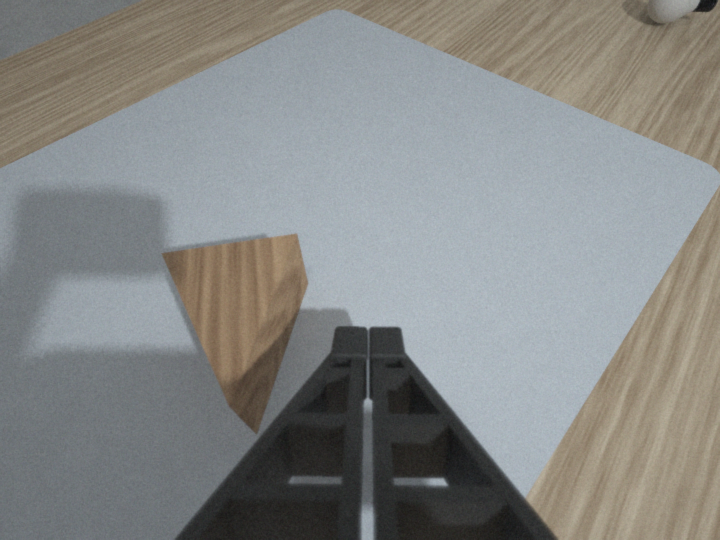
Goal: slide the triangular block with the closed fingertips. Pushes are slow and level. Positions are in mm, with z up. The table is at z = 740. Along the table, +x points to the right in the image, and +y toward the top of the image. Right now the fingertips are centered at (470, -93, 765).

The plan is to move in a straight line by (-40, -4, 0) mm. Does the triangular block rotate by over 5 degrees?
Yes.

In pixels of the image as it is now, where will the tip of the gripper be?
(231, 359)

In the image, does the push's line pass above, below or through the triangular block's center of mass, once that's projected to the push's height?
Below it

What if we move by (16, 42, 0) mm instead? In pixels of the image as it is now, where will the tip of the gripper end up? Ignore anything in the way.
(411, 237)

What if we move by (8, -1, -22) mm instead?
(391, 375)

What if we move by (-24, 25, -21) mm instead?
(304, 307)
